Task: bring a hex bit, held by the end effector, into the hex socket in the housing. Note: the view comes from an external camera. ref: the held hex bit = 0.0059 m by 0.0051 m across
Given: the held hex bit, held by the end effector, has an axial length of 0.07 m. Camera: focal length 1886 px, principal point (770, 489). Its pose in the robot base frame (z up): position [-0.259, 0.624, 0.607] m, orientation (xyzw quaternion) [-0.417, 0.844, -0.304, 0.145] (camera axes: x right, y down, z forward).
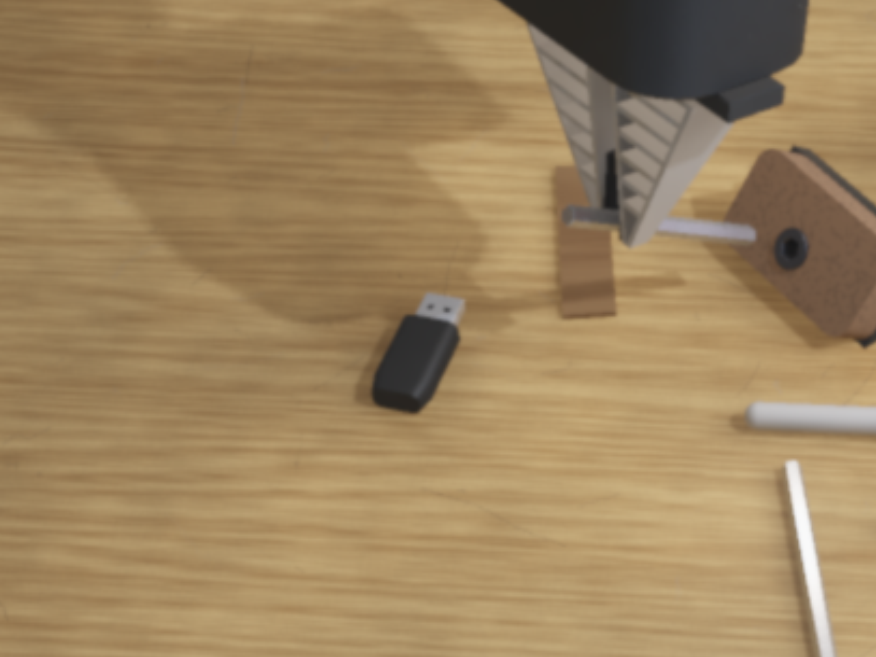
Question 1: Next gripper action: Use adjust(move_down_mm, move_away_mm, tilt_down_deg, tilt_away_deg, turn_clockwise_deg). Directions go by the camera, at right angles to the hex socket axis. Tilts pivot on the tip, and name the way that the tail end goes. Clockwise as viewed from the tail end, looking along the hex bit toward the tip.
adjust(2.0, -1.7, -2, -4, 5)

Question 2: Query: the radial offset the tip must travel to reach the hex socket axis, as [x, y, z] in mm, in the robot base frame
[-2.4, 0.6, -0.8]

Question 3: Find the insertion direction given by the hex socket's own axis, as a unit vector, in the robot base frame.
[0.00, -0.81, -0.59]

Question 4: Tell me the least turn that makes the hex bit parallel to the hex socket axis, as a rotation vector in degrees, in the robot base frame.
[3, -1, 2]

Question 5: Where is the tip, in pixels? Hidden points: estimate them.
(749, 235)

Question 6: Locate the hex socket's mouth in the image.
(789, 248)

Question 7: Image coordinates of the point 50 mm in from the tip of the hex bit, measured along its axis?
(624, 221)

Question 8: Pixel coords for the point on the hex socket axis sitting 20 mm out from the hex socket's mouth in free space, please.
(746, 242)

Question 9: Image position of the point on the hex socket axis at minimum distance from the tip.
(753, 243)

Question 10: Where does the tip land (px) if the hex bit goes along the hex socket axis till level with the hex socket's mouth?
(786, 241)

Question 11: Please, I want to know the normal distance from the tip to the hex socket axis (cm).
0.26 cm
